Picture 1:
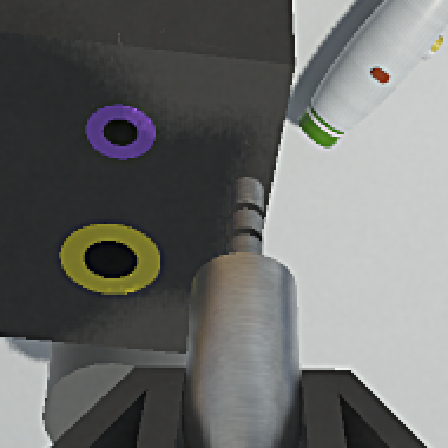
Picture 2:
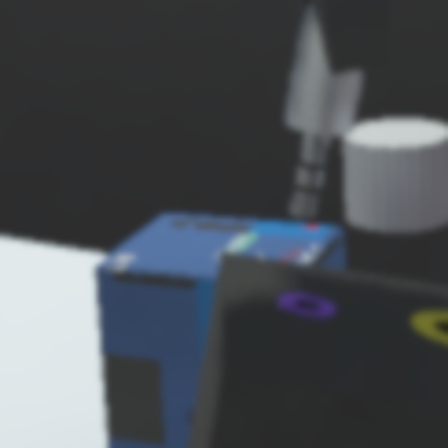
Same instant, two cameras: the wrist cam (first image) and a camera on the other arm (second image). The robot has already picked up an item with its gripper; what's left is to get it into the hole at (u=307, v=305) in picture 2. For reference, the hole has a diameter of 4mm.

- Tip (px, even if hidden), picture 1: (246, 186)
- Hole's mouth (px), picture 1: (120, 132)
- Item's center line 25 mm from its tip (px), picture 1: (242, 391)
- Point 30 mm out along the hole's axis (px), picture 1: (79, 354)
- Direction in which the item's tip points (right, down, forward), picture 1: [0.01, -0.55, 0.84]
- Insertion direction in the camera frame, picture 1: [0.01, -0.55, 0.84]
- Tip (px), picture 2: (302, 217)
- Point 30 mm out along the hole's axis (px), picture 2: (345, 100)
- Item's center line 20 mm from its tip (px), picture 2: (326, 85)
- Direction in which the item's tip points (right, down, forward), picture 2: [-0.10, 0.95, 0.28]
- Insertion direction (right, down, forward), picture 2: [-0.10, 0.95, 0.28]
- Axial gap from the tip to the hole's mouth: 8.3 mm
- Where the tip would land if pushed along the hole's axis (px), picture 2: (292, 270)
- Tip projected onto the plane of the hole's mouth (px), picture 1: (246, 135)

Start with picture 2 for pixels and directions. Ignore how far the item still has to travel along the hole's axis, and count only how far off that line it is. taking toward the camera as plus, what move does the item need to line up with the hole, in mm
+13.9 mm

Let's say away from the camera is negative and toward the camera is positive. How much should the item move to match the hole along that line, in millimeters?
+13.9 mm
